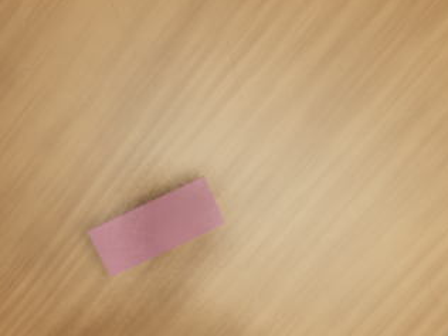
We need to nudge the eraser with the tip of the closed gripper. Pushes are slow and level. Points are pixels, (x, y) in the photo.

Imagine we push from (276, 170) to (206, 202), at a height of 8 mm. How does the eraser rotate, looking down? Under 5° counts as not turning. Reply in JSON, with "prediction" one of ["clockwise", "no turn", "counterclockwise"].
{"prediction": "no turn"}
